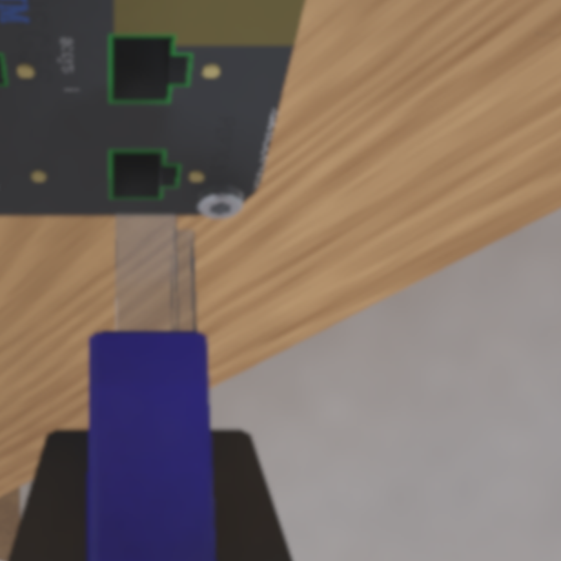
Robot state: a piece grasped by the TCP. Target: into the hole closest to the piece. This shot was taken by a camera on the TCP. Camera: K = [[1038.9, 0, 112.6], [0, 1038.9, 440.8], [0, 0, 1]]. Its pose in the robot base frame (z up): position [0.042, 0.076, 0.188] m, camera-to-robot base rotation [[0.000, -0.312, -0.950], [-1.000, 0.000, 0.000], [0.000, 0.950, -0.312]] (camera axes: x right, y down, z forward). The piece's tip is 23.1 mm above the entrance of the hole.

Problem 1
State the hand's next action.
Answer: It's lined up and straight, so push it straight in.
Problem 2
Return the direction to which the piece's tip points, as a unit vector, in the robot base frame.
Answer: [0.00, 0.00, -1.00]
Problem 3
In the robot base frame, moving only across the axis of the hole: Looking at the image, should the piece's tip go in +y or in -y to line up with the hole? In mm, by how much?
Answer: 0 mm
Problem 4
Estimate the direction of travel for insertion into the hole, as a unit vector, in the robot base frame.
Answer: [0.00, 0.00, -1.00]
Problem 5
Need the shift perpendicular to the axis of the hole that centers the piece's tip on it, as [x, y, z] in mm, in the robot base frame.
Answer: [0.0, 0.2, 0.0]
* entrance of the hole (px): (140, 70)
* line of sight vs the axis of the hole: 52°
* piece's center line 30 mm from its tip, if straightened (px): (146, 491)
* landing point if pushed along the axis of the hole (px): (142, 69)
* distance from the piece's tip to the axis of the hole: 0 mm
